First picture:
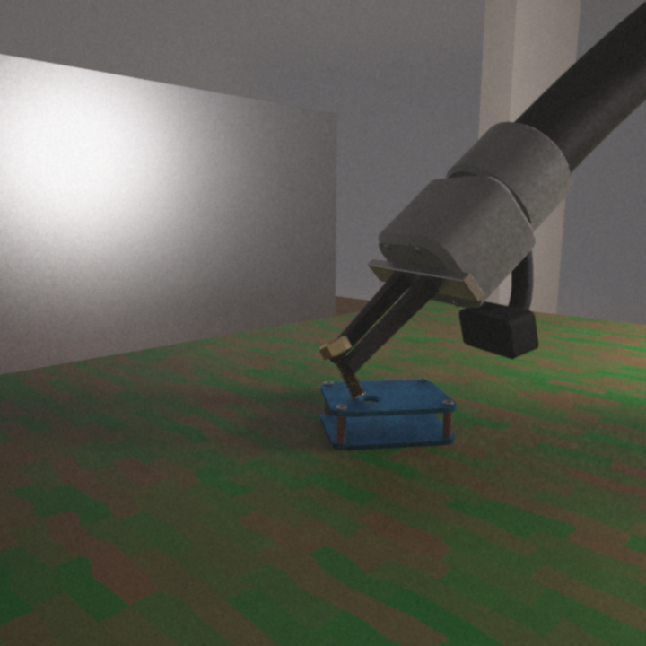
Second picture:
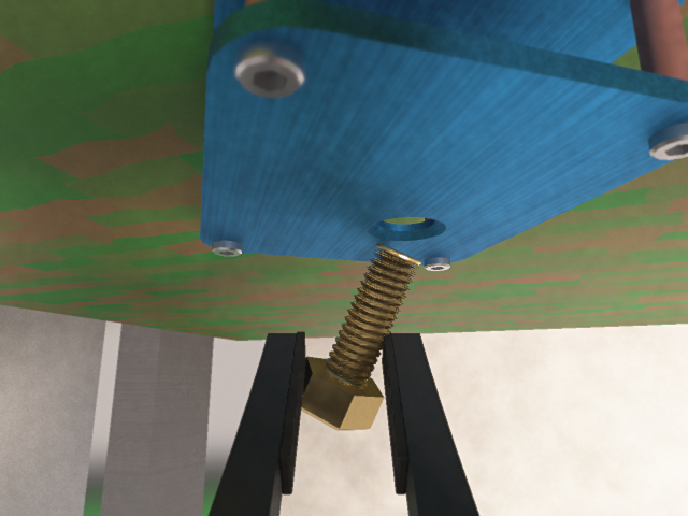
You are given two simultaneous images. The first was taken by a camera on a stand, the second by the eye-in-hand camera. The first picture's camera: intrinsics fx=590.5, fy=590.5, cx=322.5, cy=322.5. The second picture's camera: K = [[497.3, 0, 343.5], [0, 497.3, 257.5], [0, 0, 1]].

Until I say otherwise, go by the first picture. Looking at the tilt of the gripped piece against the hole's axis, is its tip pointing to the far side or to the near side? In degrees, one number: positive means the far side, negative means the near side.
-13

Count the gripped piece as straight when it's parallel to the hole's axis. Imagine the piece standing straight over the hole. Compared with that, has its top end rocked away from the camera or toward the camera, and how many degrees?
Away from the camera, 13 degrees.

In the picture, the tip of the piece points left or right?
right

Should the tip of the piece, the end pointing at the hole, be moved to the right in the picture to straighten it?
No
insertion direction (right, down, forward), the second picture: [0.00, -0.97, 0.25]
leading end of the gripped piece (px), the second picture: (399, 252)
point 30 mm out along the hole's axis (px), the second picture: (412, 396)
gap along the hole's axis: 2.4 mm

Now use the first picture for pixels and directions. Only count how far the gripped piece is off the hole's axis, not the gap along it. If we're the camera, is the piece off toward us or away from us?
toward us
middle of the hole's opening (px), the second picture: (406, 229)
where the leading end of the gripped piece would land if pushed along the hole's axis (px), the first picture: (358, 400)
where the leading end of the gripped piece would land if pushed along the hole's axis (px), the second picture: (399, 240)
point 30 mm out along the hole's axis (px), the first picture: (370, 349)
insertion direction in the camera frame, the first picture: [0.00, 0.98, 0.18]
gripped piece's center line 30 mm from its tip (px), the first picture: (336, 350)
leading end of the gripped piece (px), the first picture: (358, 396)
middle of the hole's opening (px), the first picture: (369, 399)

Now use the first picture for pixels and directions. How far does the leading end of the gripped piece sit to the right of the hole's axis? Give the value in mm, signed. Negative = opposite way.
-6.4

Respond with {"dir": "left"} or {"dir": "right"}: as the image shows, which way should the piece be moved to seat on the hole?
{"dir": "right"}
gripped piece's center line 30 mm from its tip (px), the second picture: (340, 386)
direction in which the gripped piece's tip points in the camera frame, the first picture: [0.44, 0.89, -0.07]

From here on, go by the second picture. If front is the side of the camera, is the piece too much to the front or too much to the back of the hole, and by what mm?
Too much to the back, 6.8 mm.
